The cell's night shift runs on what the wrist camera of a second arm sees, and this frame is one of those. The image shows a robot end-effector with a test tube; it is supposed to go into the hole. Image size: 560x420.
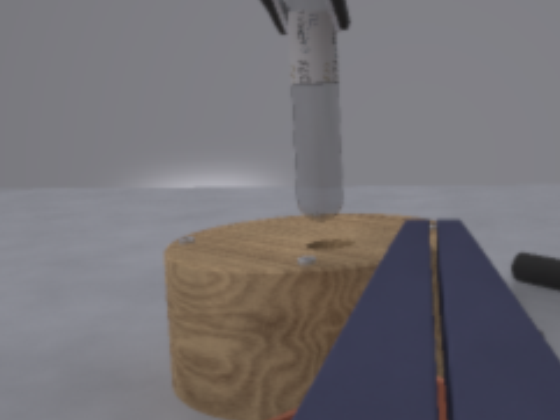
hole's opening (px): (330, 244)
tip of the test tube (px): (321, 220)
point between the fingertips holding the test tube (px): (315, 29)
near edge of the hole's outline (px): (330, 249)
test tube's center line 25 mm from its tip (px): (318, 152)
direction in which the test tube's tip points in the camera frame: [0.03, 1.00, 0.08]
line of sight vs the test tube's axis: 81 degrees
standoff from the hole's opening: 11.9 mm
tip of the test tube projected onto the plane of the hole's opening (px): (322, 252)
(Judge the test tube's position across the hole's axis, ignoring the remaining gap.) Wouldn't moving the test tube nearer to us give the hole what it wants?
No
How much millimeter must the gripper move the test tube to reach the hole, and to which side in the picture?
3.1 mm to the right
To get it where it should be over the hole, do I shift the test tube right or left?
right
